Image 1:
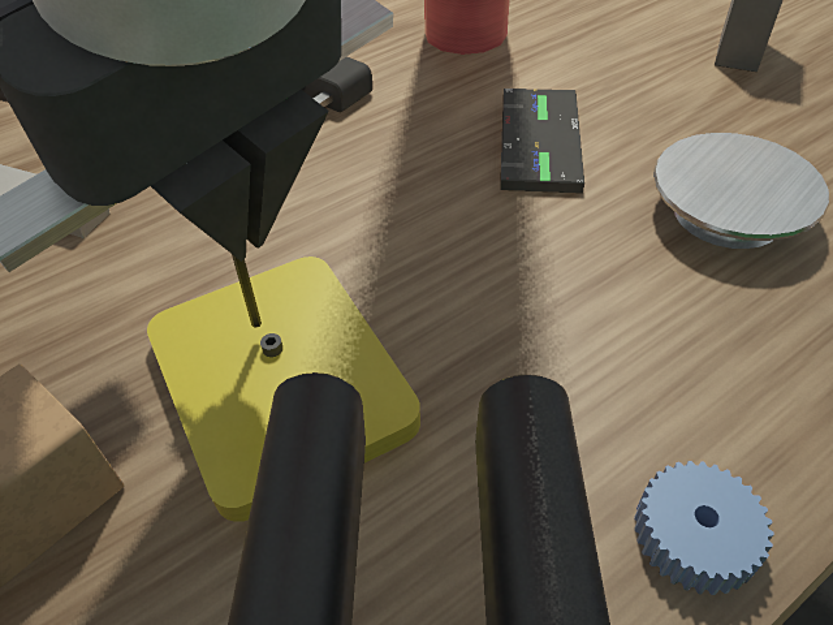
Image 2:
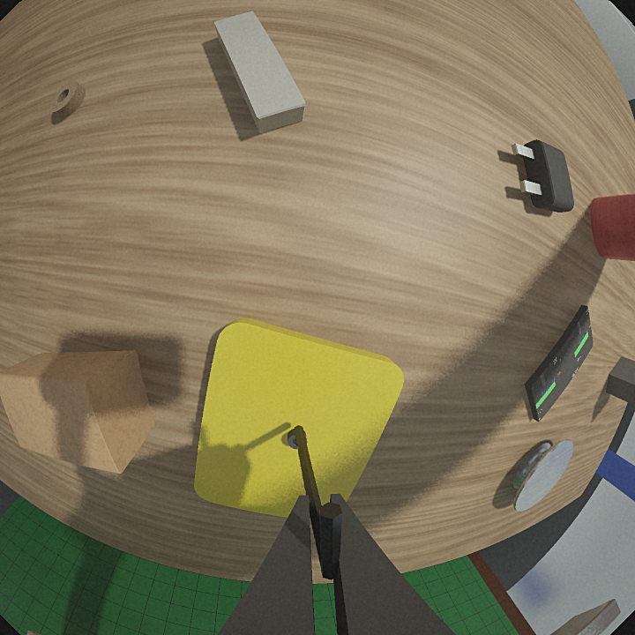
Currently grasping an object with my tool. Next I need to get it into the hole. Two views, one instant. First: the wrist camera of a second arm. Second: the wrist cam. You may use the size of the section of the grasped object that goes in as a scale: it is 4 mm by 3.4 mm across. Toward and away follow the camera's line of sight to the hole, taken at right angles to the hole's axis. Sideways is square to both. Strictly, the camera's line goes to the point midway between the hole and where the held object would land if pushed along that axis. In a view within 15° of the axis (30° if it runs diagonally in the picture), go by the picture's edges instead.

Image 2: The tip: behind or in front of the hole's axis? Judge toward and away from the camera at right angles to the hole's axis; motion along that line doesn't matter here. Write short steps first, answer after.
Image 2: tip at (298, 428), hole at (297, 442)
Image 1: tip at (256, 324), hole at (270, 341)
Let g be the gap along the axis, d the offset away from image 2's camera, and s the offset to the right in image 2
s ≈ 1.0 mm
In image 2 it looks -5.3 mm out along the axis: 0.59 g + 0.8 d - 0.01 s = -5.3
In image 1 it looks 7.6 mm out along the axis: 0.66 g - 0.65 d + 0.37 s = 7.6
Solving: g = 2.6 mm, d = -8.5 mm
Answer: in front

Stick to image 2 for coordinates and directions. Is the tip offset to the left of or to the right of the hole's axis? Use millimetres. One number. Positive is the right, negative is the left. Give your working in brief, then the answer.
Tip at (298, 428), hole at (297, 442)
Gap along the axis ≈ 2.6 mm
Pushed straight in, it lands at (298, 425)
Its miss has a component of 2.5 px to the right
Scale that way ≈ 2.45 px/mm
Offset = 2.5 / 2.45 = 1.0 mm
Answer: +1.0

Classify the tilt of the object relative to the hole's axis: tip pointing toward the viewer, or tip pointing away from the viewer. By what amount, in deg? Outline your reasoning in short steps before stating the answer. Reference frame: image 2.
If it were straight, the object would be seen about 34° from end-on
It's seen about 32° from end-on
Its tail end leans 34 - 32 = 2° toward the viewer, so its tip points away from the viewer
Answer: away, 2°

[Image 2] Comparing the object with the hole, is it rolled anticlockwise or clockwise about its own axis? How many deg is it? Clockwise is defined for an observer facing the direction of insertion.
Can't tell exactly from this view: probably between 1° clockwise and 31° anticlockwise. I'd look again from closer, or from another side.

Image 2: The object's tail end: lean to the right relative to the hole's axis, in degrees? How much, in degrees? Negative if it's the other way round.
+2

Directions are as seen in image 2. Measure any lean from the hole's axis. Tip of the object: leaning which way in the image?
Left
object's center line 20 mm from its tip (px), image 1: (246, 287)
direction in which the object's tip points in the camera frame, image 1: [0.03, 0.70, 0.71]
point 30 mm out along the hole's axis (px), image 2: (303, 493)
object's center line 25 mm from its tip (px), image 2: (306, 468)
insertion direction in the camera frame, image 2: [-0.12, -0.17, 0.98]
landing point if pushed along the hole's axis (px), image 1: (258, 329)

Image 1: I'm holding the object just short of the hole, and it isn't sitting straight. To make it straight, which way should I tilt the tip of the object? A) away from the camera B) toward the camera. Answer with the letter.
A
